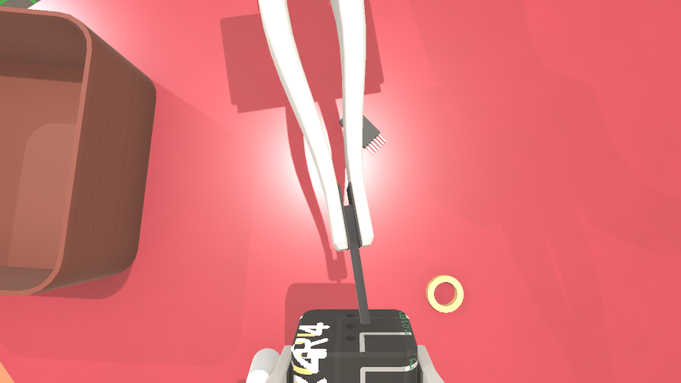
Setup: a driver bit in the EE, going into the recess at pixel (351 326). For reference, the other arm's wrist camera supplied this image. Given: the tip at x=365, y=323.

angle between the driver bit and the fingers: 12°
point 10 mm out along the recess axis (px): x=350, y=296
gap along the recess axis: 2 mm
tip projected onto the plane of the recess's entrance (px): x=365, y=329
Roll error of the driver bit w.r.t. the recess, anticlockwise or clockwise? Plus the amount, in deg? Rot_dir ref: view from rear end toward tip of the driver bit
Can't tell exactly from this view: probably between 11° clockwise and 34° anticlockwise. A closer look or another angle would help.
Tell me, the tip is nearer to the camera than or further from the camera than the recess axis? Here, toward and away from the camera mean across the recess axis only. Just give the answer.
nearer
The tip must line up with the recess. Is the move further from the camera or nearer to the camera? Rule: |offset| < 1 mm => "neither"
further
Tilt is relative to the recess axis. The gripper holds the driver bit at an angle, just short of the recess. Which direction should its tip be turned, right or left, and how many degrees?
Left, 9 degrees
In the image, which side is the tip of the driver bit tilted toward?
Right
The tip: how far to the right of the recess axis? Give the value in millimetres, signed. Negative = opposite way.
+5
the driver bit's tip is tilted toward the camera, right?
yes
